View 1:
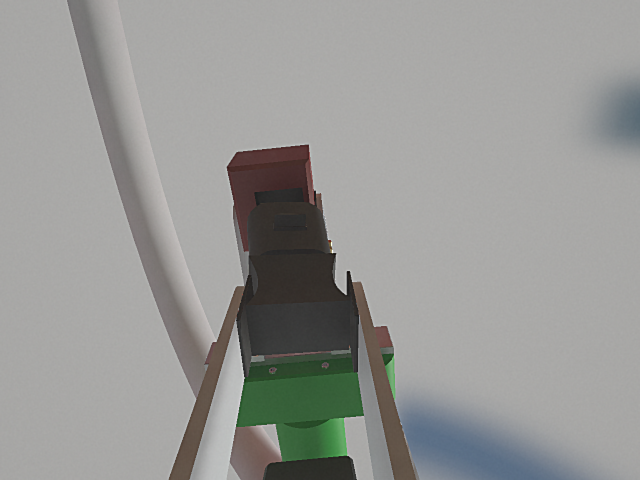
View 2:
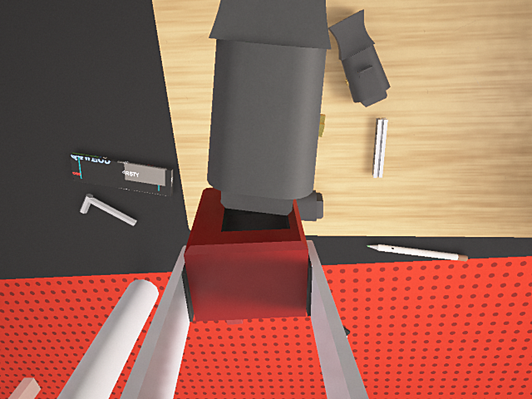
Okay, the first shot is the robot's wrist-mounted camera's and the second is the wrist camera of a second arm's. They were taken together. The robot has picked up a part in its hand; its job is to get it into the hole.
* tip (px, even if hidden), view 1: (284,222)
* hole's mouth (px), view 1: (281,212)
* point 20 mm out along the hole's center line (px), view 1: (279,227)
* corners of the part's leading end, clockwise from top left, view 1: (263,203), (306,203), (305,241), (264,242)
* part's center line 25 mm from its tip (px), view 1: (288,244)
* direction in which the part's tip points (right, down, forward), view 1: [-0.13, -0.43, 0.89]
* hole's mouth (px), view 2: (255,212)
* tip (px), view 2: (259,197)
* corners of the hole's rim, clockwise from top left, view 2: (225,199), (284,196), (290,228), (221,231)
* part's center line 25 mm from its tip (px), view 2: (264,133)
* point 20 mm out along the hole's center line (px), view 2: (253,165)
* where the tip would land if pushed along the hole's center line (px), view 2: (260,216)
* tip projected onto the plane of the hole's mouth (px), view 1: (285,216)
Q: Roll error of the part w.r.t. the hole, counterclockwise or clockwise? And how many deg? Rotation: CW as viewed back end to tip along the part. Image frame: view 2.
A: 8 degrees clockwise
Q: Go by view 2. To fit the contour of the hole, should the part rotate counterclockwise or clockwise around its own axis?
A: counterclockwise
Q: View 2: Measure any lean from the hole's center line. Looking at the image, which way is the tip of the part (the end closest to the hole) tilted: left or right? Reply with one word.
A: left
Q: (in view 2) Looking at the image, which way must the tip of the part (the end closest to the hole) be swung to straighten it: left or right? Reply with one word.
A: right
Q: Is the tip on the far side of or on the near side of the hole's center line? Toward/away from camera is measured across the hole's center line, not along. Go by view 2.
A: near side
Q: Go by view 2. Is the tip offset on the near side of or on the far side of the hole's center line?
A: near side
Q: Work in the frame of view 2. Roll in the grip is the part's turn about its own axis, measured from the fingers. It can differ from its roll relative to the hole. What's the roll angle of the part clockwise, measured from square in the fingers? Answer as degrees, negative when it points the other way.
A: 4
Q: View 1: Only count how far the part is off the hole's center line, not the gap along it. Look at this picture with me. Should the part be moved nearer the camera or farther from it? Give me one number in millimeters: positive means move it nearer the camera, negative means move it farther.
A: +2 mm
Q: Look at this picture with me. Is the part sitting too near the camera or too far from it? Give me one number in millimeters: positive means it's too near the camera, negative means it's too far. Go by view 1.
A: -2 mm
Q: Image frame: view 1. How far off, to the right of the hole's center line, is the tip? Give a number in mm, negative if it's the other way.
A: 3
